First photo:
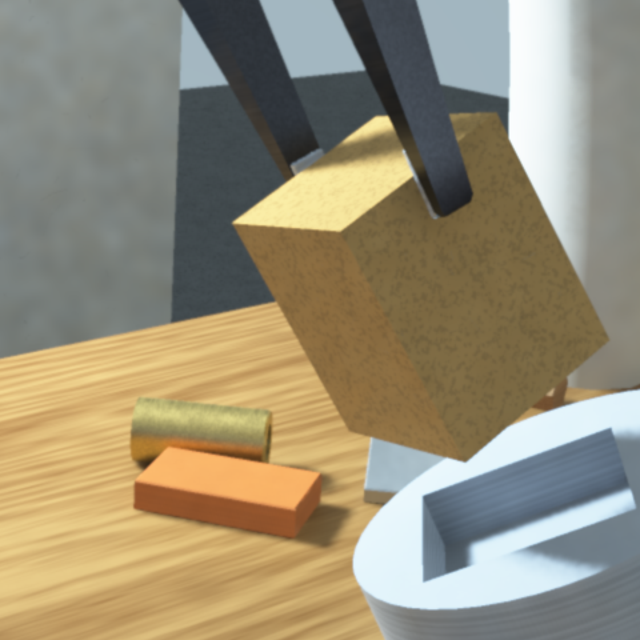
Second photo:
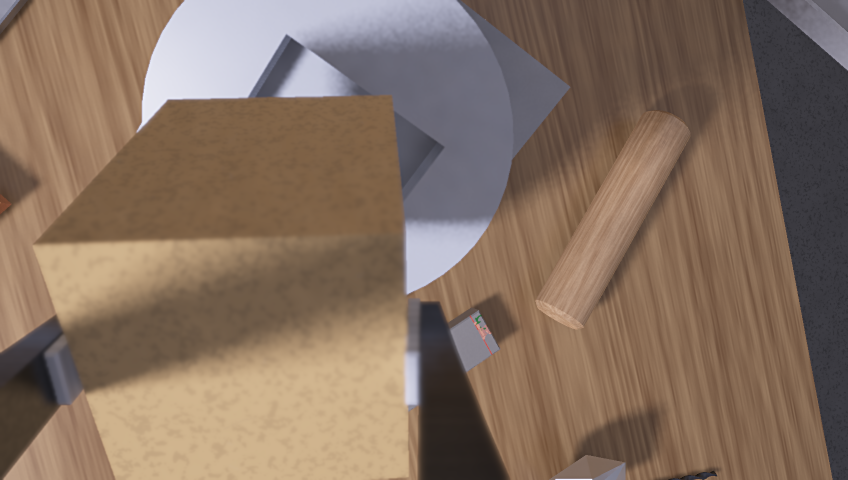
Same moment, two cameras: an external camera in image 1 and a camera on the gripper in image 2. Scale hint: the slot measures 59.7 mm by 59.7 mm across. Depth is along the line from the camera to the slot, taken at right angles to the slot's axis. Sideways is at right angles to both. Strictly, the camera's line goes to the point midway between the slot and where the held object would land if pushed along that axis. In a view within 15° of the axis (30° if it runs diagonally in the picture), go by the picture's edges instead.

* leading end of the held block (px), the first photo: (475, 387)
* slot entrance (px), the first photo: (520, 501)
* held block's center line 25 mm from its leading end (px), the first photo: (436, 314)
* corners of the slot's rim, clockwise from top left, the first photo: (421, 495), (611, 426), (636, 508), (422, 583)
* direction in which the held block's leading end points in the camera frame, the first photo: [0.48, 0.83, 0.28]
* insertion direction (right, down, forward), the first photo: [0.42, 0.89, 0.17]
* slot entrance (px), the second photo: (317, 167)
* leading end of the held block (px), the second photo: (292, 196)
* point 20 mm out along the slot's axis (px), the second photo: (307, 186)
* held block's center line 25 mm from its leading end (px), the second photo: (281, 242)
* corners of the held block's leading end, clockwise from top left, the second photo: (167, 98), (392, 94), (395, 278), (205, 285)
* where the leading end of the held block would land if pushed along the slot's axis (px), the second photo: (313, 160)
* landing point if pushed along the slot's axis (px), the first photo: (523, 497)

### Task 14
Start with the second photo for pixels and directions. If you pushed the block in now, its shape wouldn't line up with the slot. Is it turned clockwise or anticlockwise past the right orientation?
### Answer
It's turned anticlockwise past it.

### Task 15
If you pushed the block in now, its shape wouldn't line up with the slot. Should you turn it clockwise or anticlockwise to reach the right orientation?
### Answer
Turn it clockwise.

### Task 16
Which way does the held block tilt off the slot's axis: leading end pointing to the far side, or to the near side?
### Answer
near side

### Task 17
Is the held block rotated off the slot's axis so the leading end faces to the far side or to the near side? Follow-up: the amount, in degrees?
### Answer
3 deg to the near side

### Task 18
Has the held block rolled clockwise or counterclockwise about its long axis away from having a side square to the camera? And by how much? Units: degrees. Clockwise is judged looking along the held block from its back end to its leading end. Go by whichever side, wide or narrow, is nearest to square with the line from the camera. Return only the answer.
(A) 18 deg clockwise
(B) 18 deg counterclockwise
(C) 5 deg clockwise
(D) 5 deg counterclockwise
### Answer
B

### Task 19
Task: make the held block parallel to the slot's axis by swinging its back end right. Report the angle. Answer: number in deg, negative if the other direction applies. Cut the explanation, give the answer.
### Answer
-7

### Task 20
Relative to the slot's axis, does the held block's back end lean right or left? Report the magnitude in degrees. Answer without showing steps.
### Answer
7 deg right

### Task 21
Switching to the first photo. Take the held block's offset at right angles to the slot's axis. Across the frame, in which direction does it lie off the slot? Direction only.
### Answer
right

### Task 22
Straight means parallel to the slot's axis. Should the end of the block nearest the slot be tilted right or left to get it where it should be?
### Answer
left

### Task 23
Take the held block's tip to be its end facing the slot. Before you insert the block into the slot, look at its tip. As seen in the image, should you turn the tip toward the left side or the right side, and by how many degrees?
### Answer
The left side, 4 degrees

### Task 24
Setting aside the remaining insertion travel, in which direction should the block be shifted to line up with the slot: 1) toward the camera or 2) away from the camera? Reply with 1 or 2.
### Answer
1

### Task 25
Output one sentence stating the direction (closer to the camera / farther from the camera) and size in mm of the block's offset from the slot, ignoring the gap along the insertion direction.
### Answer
The block is 2.1 mm farther from the camera.
